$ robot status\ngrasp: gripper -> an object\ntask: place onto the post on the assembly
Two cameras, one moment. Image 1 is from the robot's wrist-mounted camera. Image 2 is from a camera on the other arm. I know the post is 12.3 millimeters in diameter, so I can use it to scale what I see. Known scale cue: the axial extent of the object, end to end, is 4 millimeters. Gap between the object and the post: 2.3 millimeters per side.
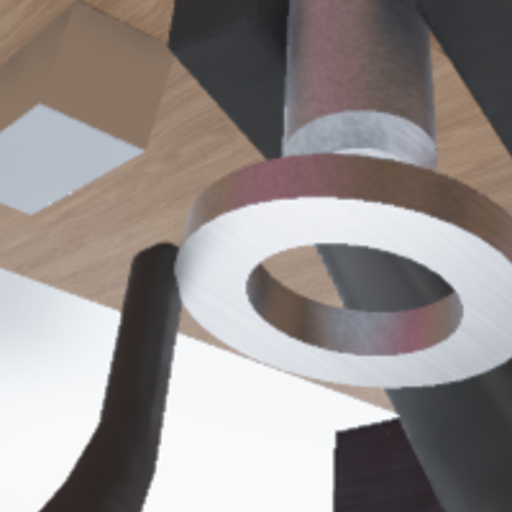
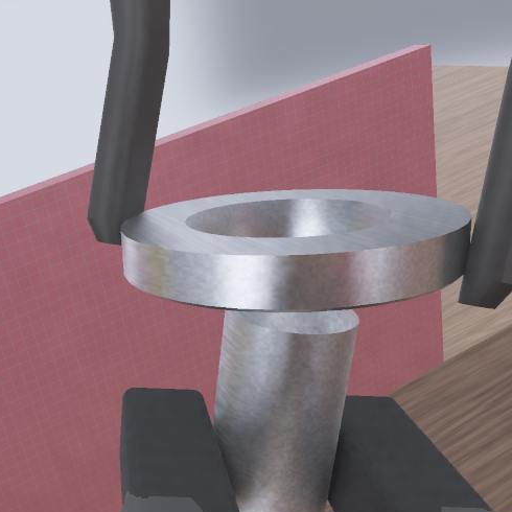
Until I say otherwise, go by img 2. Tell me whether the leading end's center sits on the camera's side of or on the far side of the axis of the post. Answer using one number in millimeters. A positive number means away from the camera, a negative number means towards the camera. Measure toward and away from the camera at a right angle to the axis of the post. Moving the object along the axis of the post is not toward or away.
-5

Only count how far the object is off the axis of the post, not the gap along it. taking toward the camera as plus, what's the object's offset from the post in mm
+5 mm

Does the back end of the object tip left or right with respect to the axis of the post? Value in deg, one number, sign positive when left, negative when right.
8

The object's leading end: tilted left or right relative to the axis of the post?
right
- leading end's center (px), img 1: [360, 258]
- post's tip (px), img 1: [360, 181]
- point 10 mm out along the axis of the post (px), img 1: [361, 291]
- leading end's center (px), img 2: [286, 263]
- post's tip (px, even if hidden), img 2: [294, 290]
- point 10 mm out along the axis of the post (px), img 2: [309, 183]
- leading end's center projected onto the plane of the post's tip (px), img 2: [280, 305]
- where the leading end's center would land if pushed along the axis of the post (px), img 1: [360, 218]

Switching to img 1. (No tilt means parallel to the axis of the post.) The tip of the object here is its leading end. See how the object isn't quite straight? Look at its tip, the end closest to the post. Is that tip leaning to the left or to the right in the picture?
Right

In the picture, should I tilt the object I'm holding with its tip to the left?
Yes
